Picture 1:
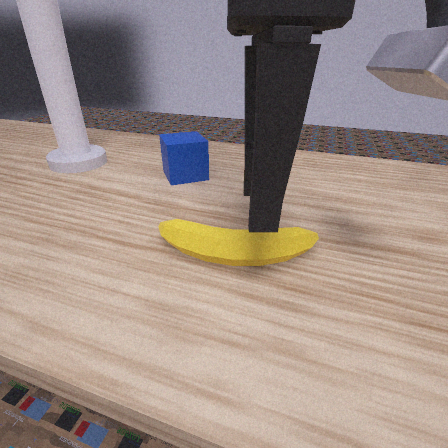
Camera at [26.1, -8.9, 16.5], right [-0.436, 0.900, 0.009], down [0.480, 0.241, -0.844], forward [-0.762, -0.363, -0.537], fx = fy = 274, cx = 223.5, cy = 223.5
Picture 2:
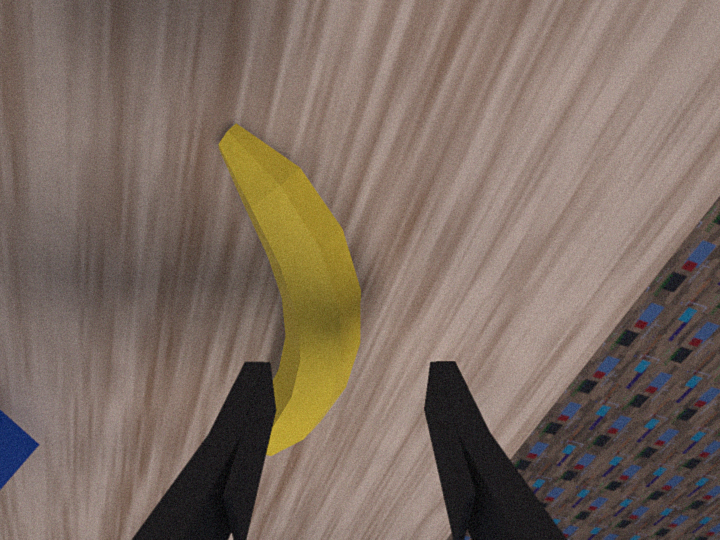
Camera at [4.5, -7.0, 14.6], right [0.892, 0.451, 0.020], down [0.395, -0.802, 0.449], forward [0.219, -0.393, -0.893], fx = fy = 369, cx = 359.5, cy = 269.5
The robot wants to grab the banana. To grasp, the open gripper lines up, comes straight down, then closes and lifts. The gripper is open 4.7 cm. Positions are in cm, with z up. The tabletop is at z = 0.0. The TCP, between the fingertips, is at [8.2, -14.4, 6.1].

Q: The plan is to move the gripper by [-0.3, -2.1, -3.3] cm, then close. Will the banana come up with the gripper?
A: No.

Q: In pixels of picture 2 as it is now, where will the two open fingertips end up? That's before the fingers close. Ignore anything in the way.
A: [262, 360] and [377, 359]

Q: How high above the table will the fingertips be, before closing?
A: 2.8 cm
